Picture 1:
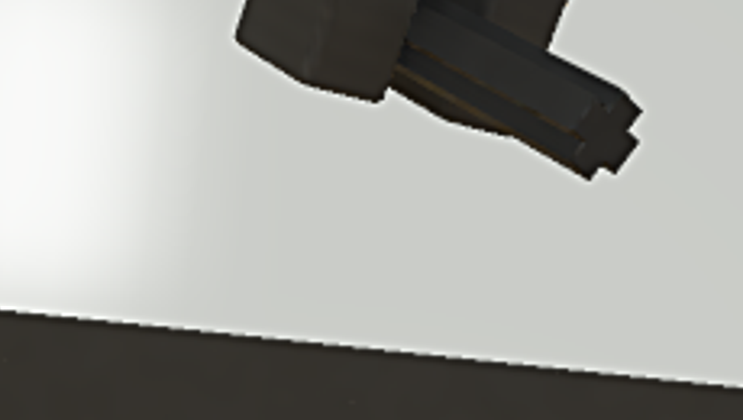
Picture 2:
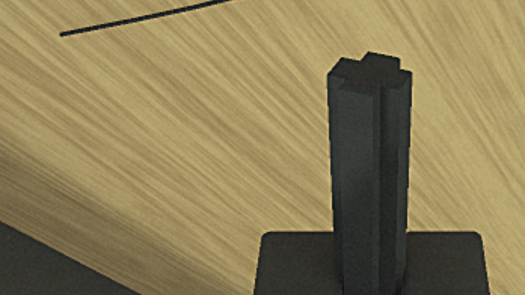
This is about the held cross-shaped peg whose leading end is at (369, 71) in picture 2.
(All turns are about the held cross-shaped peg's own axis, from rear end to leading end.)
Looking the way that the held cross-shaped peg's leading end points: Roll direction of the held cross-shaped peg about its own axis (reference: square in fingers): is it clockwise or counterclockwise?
counterclockwise
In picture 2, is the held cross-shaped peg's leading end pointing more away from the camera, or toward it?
toward
